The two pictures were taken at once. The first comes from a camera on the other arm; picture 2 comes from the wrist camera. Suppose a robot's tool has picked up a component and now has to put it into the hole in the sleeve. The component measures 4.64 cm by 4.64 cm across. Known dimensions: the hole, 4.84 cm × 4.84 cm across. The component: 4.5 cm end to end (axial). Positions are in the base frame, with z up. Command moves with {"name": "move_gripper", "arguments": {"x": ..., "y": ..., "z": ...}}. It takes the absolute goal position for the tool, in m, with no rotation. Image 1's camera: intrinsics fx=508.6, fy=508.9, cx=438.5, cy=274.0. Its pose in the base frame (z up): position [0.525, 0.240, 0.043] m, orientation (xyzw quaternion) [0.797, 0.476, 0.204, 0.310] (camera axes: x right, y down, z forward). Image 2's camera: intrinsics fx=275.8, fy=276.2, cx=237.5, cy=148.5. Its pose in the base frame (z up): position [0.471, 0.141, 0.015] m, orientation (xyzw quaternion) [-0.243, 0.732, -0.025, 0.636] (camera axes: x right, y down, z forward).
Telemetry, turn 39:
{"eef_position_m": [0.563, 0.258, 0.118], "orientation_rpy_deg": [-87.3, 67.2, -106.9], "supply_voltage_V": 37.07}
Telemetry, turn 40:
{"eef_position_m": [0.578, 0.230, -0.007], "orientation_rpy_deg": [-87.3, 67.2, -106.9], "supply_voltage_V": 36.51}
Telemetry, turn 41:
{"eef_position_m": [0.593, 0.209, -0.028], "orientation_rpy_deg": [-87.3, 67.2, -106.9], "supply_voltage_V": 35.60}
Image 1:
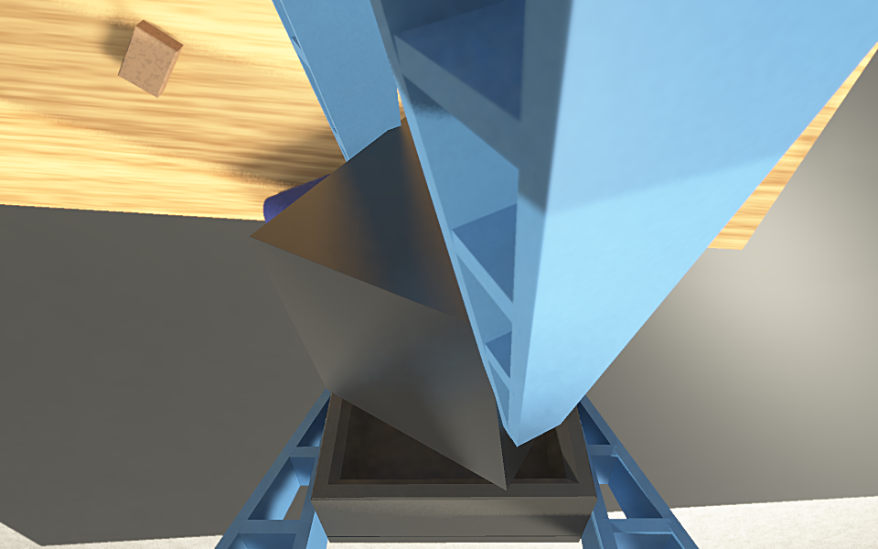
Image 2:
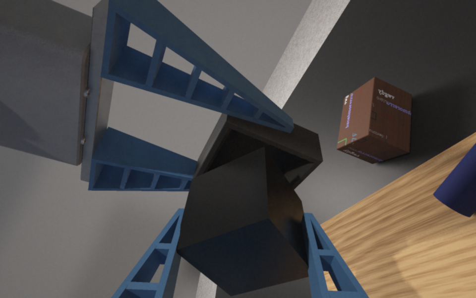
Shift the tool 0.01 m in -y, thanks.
{"name": "move_gripper", "arguments": {"x": 0.593, "y": 0.199, "z": -0.028}}
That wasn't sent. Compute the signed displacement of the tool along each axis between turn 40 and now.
[0.015, -0.021, -0.021]
